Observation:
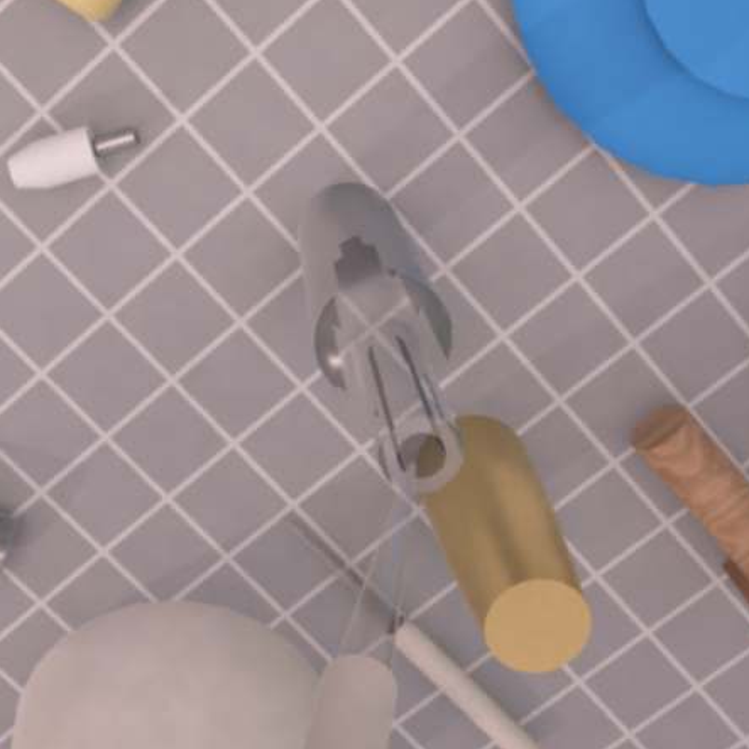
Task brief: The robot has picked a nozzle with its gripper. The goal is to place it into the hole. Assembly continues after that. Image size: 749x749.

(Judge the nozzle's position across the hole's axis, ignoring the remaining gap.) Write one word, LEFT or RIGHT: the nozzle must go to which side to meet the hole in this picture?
RIGHT
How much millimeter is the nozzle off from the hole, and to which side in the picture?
1.8 mm to the left
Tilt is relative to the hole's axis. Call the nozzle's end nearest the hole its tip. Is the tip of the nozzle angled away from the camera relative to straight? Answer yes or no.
no
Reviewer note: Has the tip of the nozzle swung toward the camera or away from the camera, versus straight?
The tip has swung 2° toward the camera.
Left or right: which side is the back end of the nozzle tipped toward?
Left
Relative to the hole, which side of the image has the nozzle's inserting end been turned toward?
Right
